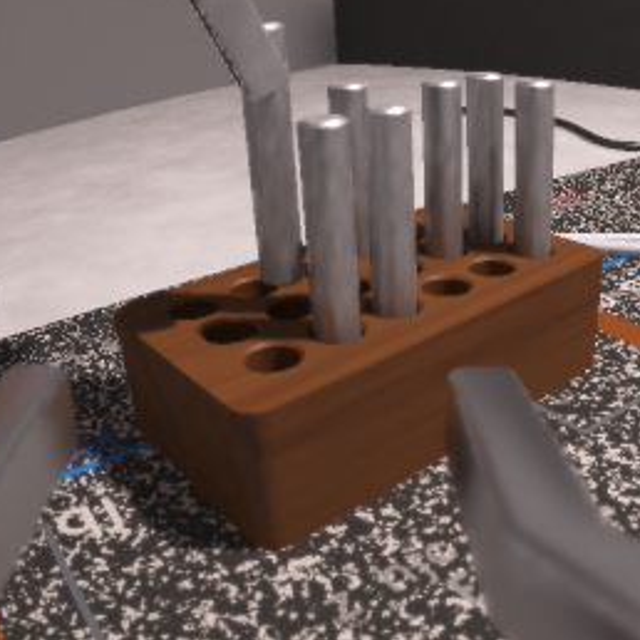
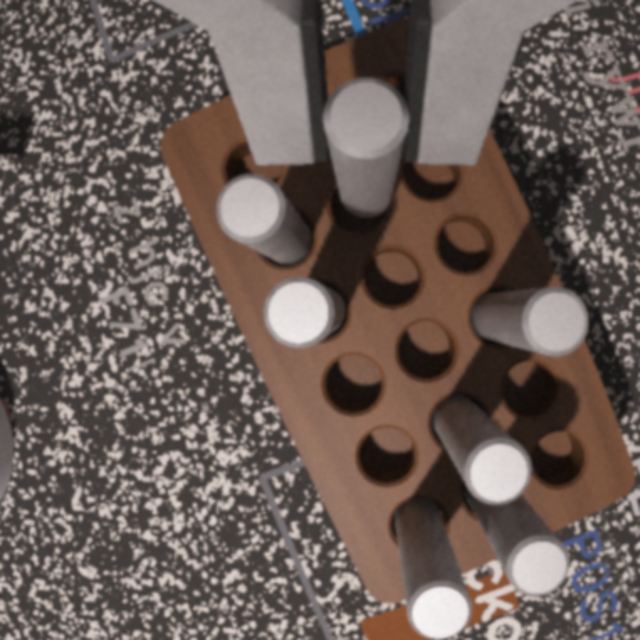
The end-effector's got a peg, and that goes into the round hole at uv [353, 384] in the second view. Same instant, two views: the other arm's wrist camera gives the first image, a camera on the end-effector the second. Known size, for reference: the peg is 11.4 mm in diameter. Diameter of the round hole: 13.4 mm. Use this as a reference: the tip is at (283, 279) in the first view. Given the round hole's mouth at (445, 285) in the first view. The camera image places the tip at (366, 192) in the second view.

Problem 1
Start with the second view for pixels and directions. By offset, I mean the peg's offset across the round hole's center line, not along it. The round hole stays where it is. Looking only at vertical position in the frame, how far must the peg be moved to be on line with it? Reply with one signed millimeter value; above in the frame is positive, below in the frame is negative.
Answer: -43.2 mm
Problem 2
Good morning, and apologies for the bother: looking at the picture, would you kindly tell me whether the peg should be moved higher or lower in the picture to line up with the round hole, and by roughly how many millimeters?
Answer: Lower, by 43.2 mm
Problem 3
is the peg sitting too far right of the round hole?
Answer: yes
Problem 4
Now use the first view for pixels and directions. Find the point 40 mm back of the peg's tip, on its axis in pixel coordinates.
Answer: (268, 125)
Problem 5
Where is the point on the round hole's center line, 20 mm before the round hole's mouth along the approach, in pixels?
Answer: (445, 214)
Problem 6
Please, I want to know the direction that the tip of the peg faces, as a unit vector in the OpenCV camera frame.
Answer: [0.07, 0.90, 0.44]
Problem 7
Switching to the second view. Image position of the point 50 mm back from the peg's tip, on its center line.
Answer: (366, 140)
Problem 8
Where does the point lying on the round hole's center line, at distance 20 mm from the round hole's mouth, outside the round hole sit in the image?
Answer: (351, 395)
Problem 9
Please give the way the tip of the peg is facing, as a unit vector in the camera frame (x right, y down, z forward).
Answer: [0.00, -0.11, 0.99]
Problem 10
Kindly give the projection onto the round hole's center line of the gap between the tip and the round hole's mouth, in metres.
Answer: 0.0073 m
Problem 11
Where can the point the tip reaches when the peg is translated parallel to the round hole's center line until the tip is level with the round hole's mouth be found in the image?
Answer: (366, 197)
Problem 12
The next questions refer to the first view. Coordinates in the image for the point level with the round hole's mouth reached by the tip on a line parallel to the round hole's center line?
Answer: (285, 305)
